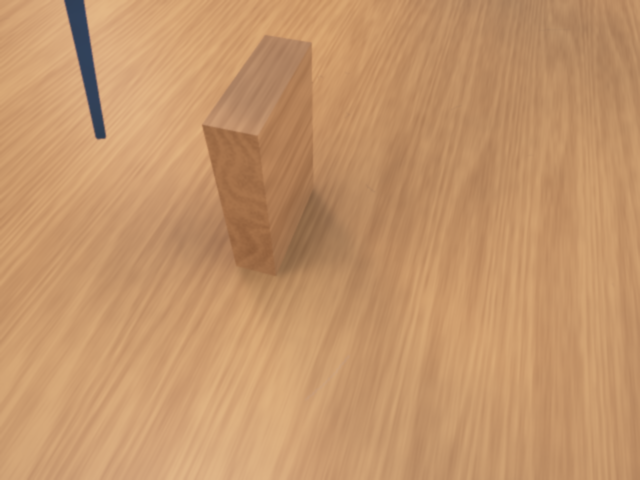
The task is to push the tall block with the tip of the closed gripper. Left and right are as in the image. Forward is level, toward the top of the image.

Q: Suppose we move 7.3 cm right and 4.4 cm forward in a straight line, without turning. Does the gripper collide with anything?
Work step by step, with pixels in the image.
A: Path of the gripper's tip: (99, 129) to (278, 70)
Height above the table: 7.7 cm to 7.7 cm
After 6.1 cm, a finger hits the tall block at (245, 62).
Answer: Yes.
